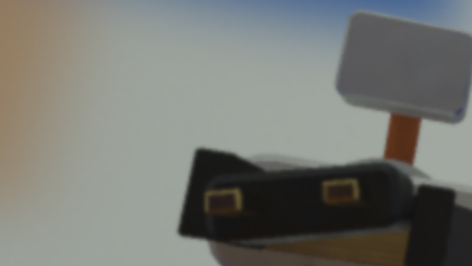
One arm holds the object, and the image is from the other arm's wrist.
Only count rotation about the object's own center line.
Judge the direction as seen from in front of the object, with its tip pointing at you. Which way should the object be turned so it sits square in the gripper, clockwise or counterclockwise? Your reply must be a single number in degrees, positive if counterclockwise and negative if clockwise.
-14.3

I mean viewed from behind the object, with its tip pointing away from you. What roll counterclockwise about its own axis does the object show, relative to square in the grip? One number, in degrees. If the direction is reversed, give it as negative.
-14.3

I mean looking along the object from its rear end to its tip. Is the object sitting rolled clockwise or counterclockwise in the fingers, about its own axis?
clockwise

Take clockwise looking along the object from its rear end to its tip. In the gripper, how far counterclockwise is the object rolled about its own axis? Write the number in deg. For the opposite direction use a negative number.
-14.3
